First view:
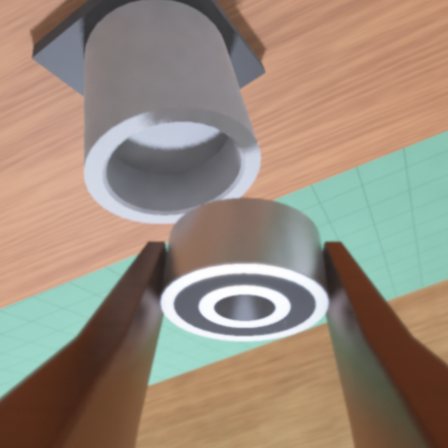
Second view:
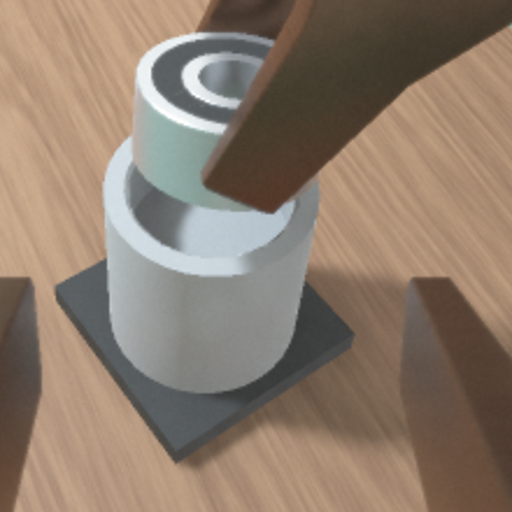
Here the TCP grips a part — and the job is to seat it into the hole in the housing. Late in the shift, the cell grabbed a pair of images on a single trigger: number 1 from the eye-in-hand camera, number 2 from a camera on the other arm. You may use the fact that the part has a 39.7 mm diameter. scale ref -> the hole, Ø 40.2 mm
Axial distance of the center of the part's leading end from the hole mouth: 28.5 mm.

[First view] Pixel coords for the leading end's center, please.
x=244, y=245

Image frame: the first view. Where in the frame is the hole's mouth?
x=176, y=174

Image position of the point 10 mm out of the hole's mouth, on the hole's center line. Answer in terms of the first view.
x=181, y=200

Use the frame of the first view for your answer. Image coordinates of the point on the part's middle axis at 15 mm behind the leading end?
x=244, y=298

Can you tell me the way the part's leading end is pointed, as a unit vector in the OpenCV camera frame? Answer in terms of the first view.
[0.00, -0.75, 0.66]

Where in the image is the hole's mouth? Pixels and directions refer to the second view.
x=212, y=187

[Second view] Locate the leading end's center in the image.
x=226, y=152

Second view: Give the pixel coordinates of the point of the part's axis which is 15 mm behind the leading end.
x=234, y=90

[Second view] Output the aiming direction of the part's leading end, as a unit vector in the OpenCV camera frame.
[-0.10, 0.81, 0.58]

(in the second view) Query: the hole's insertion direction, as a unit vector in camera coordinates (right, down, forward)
[-0.05, 0.66, 0.75]

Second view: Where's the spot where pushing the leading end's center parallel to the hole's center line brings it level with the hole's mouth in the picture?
x=219, y=235

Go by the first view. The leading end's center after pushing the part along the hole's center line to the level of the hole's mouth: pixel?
x=224, y=165

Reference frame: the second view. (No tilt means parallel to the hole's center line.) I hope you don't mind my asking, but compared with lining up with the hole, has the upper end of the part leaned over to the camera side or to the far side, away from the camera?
Far side

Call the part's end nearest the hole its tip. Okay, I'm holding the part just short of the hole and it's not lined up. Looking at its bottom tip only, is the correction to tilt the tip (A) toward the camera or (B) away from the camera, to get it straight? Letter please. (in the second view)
B

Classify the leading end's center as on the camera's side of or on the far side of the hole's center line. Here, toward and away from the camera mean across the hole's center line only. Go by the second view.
camera's side

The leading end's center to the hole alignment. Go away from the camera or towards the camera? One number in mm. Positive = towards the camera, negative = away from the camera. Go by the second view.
-14.2

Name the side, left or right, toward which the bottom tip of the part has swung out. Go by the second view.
left

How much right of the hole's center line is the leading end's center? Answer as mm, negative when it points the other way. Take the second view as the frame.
2.5

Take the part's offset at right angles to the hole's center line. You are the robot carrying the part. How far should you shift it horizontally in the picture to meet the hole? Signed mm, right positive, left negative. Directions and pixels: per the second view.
-2.5 mm

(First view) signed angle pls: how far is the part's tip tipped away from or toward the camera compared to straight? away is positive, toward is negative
+5°
